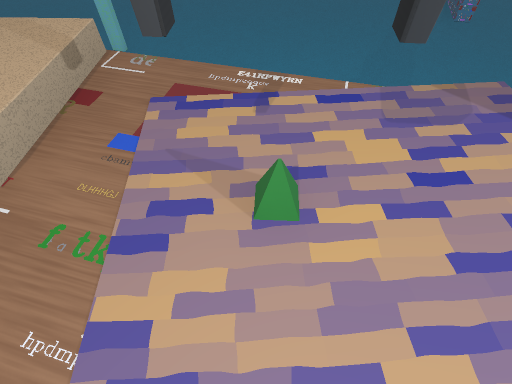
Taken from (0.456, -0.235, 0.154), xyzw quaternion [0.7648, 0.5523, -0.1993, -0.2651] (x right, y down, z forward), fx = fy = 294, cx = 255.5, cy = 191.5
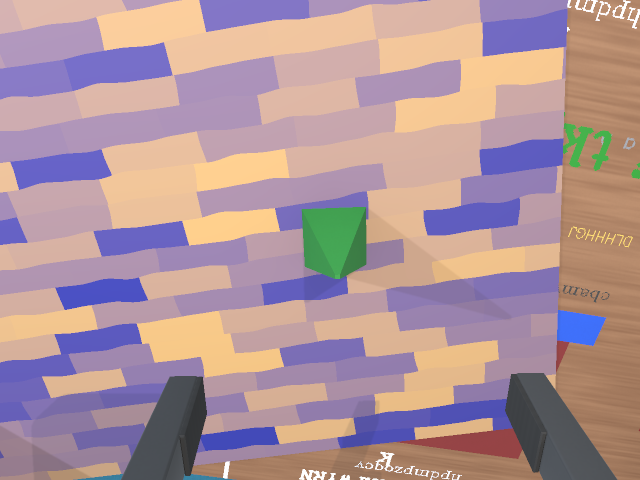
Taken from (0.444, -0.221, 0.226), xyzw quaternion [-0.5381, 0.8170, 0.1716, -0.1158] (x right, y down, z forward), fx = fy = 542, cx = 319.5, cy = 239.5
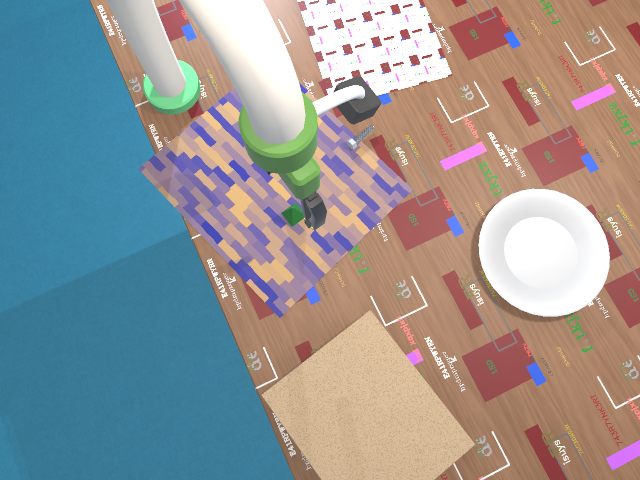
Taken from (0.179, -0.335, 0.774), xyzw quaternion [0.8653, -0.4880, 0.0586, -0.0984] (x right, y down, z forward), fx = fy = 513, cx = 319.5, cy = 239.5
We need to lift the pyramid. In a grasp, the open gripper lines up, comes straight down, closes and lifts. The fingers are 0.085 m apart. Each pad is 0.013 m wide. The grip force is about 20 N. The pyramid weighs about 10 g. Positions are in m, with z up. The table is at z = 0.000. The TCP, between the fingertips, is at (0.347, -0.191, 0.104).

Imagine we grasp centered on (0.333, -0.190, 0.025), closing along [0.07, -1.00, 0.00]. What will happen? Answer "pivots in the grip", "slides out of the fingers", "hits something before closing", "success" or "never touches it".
never touches it
